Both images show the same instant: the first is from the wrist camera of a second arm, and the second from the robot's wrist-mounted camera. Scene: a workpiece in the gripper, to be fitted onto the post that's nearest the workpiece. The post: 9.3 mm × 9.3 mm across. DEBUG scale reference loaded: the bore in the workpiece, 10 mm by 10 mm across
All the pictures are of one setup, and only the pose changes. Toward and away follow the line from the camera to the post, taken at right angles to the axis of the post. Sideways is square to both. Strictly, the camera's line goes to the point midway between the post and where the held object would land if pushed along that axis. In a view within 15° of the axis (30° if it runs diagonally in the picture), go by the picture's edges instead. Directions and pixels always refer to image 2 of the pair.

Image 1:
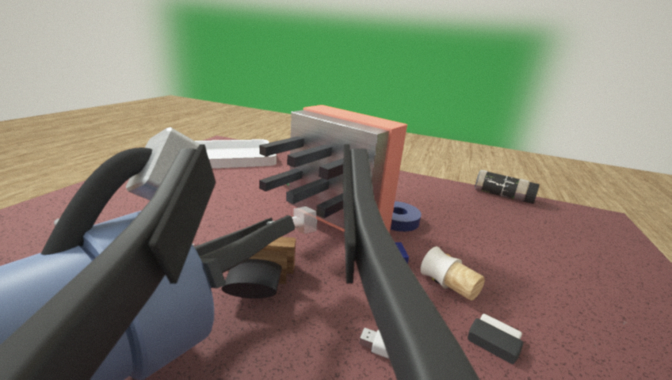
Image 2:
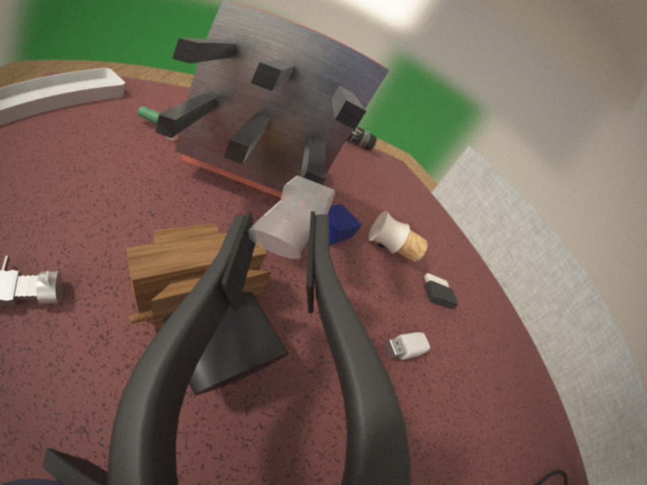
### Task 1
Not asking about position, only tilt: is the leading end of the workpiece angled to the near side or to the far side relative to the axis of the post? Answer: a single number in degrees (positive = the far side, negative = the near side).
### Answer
8.0
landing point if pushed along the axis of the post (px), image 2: (311, 186)

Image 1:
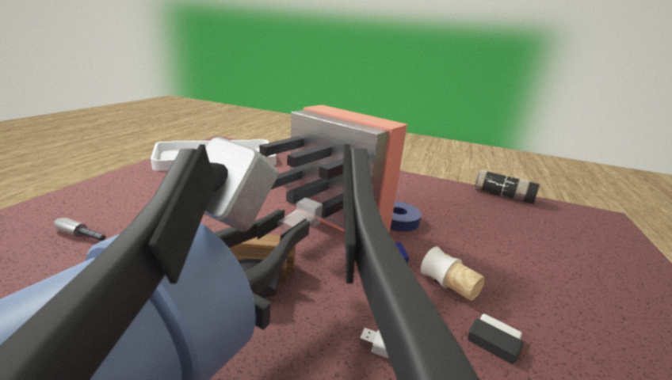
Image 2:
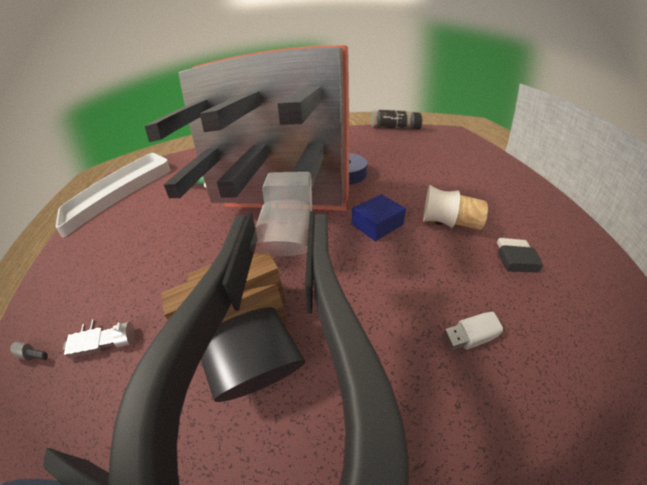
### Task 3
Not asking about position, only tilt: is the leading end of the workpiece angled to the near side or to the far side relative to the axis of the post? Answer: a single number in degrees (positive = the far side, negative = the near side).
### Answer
3.5
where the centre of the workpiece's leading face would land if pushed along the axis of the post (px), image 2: (295, 179)

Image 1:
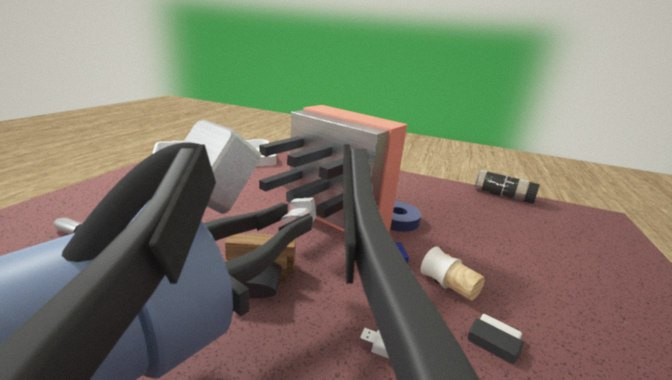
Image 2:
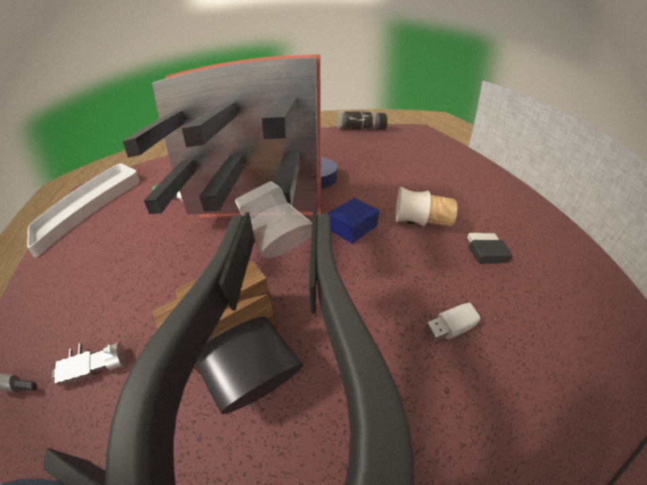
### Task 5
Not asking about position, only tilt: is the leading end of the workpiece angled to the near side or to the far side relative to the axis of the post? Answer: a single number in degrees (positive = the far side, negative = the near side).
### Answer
23.1
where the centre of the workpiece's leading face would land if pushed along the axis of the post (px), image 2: (266, 191)

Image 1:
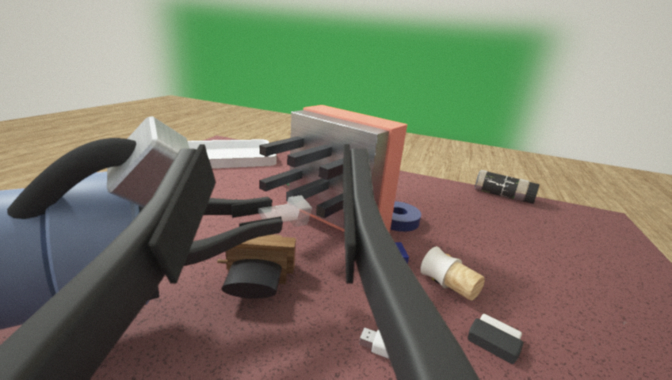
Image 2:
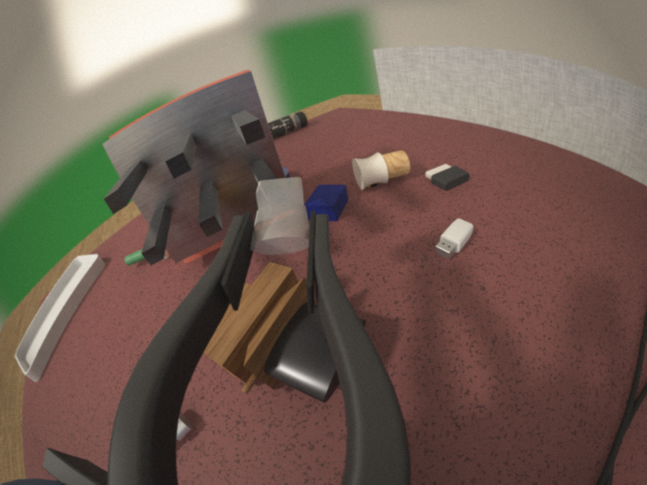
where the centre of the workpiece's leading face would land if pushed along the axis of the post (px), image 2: (270, 180)

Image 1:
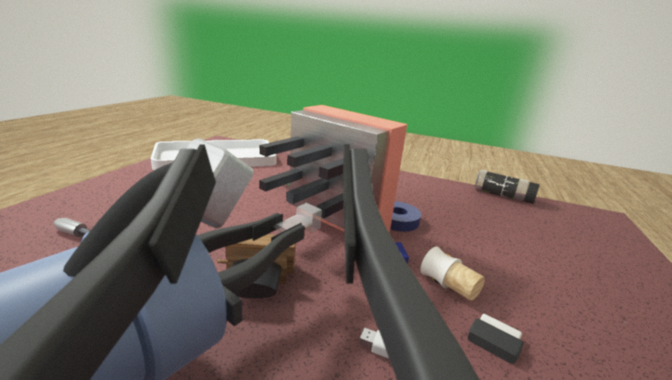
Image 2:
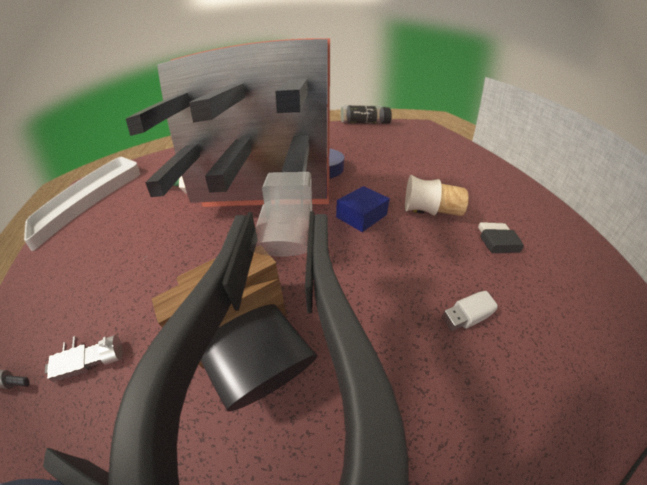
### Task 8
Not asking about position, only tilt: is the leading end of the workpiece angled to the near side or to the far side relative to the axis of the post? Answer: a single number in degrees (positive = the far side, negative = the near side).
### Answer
0.0
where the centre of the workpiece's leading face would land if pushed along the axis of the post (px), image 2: (292, 180)

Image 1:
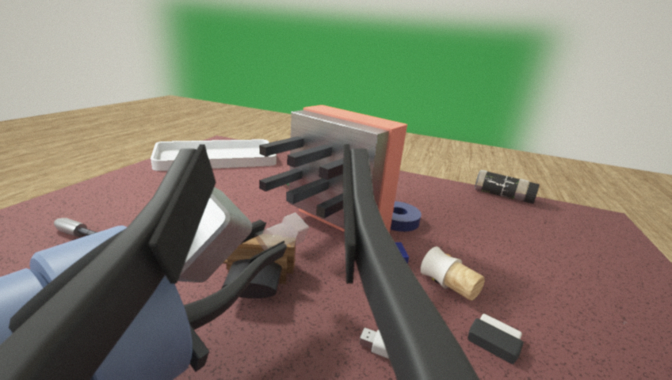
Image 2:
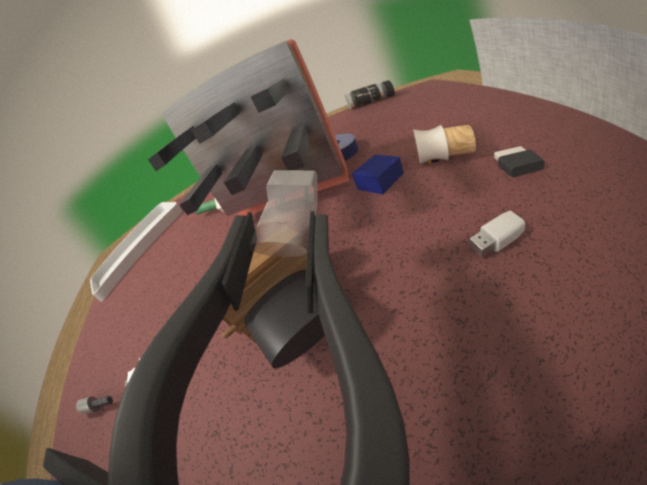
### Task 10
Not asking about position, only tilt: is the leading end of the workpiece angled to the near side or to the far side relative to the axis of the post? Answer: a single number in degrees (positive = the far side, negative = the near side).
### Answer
-3.1
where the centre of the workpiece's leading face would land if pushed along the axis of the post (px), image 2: (301, 159)
